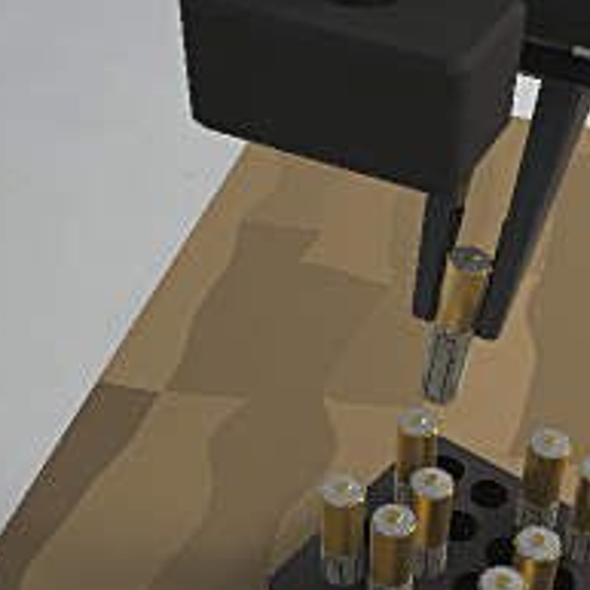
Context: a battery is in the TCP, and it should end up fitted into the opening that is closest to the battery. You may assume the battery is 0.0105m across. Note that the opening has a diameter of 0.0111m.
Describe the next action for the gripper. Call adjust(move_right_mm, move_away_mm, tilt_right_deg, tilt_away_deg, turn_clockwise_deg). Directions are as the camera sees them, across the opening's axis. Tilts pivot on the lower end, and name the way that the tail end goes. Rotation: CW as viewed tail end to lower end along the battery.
adjust(3.6, -0.1, -6, 3, 0)
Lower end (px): x=438, y=392
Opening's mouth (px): x=444, y=469
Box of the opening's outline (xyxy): [425, 455, 464, 483]
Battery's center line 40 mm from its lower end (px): x=467, y=272
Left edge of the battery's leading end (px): x=419, y=389
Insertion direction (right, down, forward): [-0.07, 0.72, 0.69]
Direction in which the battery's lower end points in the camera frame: [-0.17, 0.67, 0.72]
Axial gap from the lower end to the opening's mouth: 2.84 cm
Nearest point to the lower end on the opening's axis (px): x=452, y=394
